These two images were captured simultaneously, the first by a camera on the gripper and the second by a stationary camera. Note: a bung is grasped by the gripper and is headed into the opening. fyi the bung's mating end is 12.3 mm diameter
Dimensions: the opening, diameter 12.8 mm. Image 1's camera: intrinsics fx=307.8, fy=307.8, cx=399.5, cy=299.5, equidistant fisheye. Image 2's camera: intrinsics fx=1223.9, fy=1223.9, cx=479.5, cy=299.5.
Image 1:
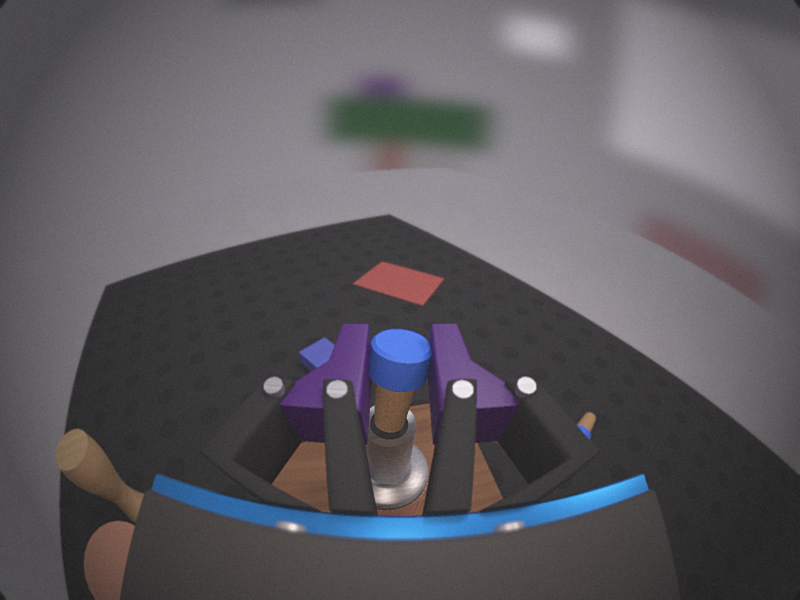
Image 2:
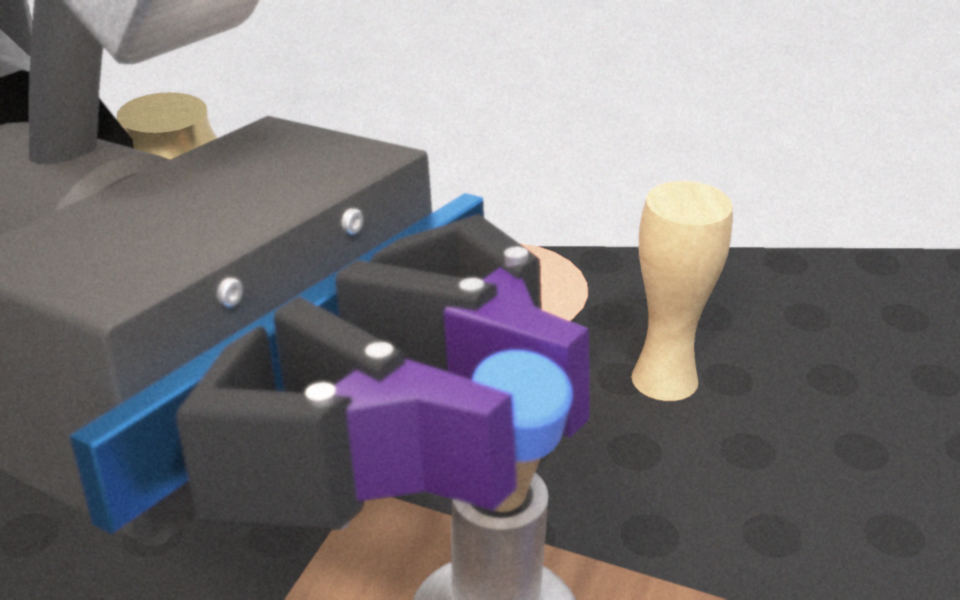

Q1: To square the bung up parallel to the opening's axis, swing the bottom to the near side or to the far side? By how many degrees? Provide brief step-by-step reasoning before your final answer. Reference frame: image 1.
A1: Bottom at [389, 421]
30 mm back along its center line: [402, 344]
If it were straight, that would be at [393, 356]
The difference has a component of 13.5 px to the far side
At about 2.48 px/mm, that's 13.5 / 2.48 = 5.4 mm
Its top leans asin(5.4 / 30) = 10° that way, so its bottom points to the near side
So: 10° to the far side

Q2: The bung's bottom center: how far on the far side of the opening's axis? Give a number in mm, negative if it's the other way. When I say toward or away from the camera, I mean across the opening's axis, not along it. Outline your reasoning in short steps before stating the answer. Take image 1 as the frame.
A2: Image 1: bottom at [389, 421], opening at [389, 423]
Image 2: bottom at [500, 489], opening at [499, 493]
Let g be the gap along the axis, d the offset away from image 1's camera, and s the offset to the right in image 1
s ≈ 0.0 mm
In image 1 it looks 0.6 mm out along the axis: 0.56 g + 0.83 d = 0.6
In image 2 it looks 0.8 mm out along the axis: 0.71 g - 0.39 d - 0.58 s = 0.8
Solving: g = 1.1 mm, d = 0.0 mm
So: 0.0
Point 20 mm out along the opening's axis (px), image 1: [391, 384]
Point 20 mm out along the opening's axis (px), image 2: [503, 413]
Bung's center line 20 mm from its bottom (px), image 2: [514, 423]
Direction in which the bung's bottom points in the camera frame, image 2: [-0.12, 0.70, 0.71]
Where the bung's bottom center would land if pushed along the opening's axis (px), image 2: [499, 494]
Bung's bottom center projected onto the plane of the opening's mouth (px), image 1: [389, 423]

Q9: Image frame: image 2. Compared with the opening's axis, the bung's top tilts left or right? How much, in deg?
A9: 6° right

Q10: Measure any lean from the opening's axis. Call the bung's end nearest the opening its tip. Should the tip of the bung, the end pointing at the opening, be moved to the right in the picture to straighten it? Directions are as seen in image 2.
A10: Yes
